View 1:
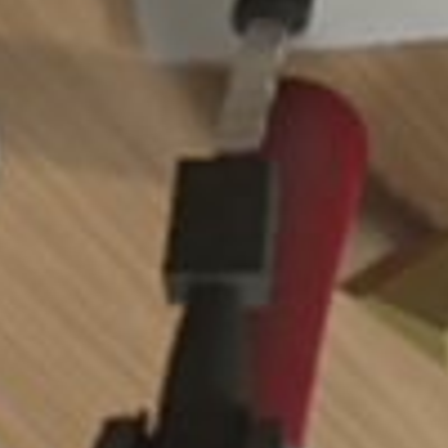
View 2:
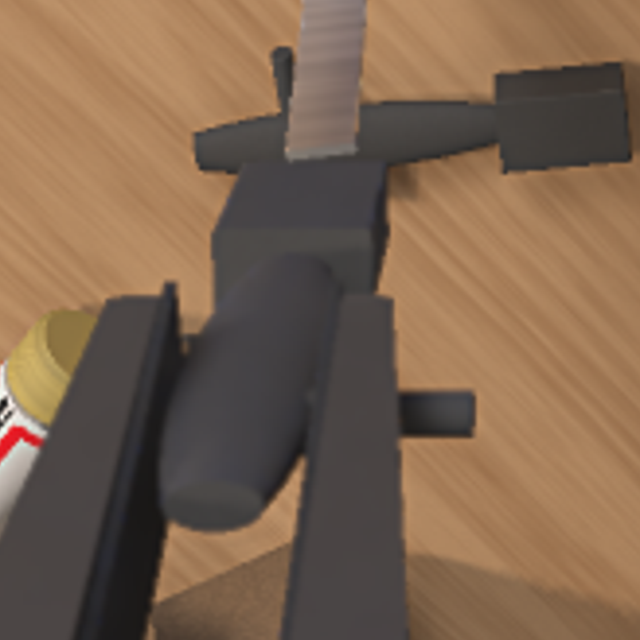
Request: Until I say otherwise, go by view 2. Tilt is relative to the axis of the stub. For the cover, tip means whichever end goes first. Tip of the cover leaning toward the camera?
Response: No
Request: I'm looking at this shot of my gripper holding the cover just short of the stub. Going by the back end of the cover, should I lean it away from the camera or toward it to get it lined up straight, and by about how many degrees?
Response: Away from the camera, 20°
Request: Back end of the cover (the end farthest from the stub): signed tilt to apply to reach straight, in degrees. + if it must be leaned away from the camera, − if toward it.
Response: 20°
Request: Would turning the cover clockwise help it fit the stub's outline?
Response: No.
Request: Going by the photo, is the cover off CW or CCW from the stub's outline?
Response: It's off 7° CW.
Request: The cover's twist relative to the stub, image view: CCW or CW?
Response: CW
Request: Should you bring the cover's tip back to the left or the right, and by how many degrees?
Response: The left, 4°
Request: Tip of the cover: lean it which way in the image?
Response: Left
